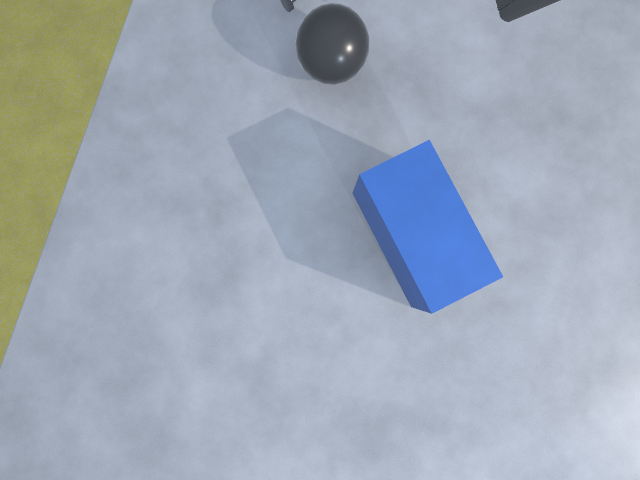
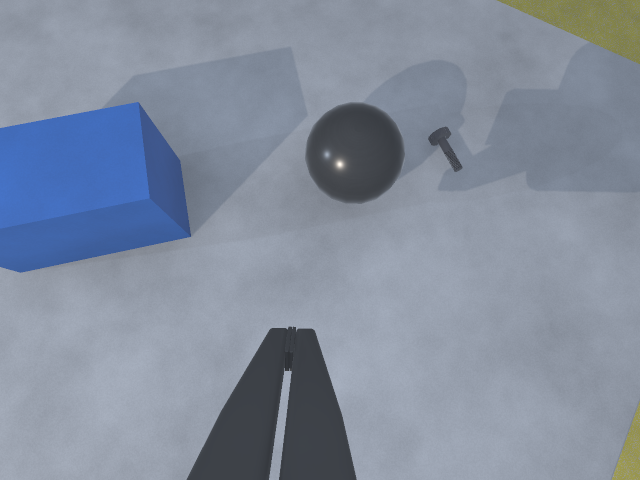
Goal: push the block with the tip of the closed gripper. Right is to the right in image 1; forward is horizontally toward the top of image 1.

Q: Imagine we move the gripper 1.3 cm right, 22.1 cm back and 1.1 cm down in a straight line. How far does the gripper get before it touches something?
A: All the way
